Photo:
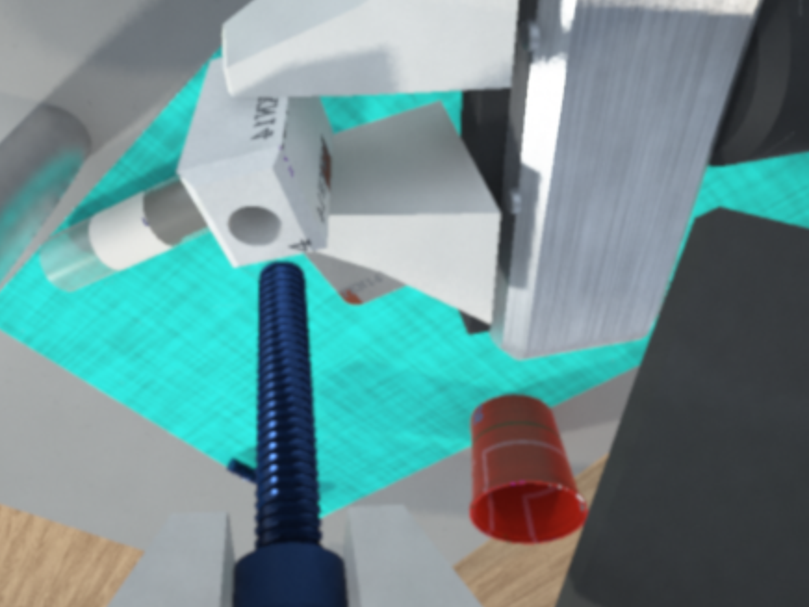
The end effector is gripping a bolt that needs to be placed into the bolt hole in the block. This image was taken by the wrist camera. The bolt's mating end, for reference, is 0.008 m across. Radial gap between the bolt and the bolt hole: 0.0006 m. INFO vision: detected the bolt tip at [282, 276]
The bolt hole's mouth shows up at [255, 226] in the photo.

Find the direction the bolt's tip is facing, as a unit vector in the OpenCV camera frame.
[-0.04, -0.65, 0.76]
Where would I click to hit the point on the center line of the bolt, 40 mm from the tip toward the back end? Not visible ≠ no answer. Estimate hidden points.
[287, 509]
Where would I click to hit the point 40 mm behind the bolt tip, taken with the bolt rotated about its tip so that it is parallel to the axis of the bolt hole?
[255, 520]
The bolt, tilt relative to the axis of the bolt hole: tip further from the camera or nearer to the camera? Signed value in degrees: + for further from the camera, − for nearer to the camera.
5
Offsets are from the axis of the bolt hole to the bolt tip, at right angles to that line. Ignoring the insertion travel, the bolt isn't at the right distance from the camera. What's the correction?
Bring it closer to the camera.
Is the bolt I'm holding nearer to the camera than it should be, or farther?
It's farther than it should be.
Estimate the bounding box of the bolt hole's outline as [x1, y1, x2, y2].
[227, 205, 282, 246]
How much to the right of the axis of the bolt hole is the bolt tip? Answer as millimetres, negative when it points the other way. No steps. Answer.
5.5
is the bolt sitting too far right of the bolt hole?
yes
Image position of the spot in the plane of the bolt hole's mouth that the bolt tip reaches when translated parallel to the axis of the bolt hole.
[285, 246]
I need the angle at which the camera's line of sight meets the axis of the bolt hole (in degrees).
44°
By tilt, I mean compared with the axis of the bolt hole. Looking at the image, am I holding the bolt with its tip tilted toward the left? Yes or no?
Yes
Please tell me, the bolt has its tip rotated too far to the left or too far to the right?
Too far to the left.
